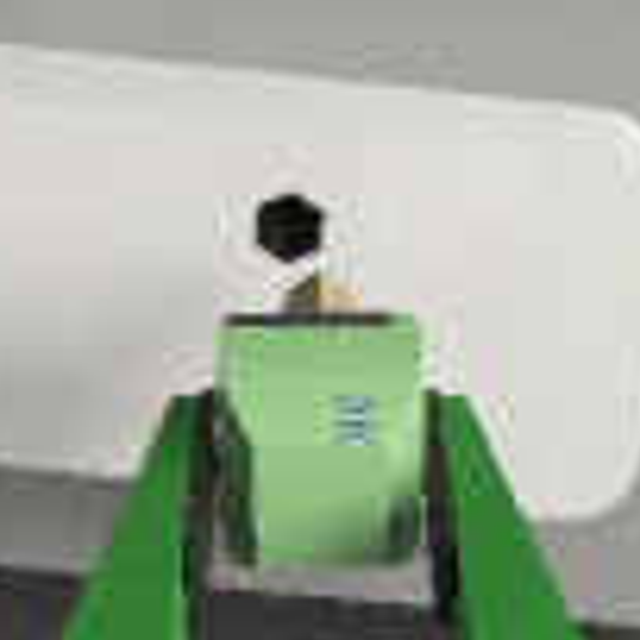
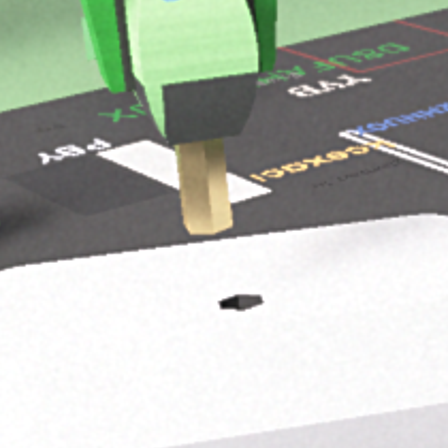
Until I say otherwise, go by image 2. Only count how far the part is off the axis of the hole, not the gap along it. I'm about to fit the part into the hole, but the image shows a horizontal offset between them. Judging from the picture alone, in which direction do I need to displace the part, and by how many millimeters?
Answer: Right, 3.4 mm.
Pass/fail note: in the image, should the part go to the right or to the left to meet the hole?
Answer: To the right
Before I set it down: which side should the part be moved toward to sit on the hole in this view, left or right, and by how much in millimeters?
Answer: Right, 3.4 millimeters
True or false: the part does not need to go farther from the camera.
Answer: True
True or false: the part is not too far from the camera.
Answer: False
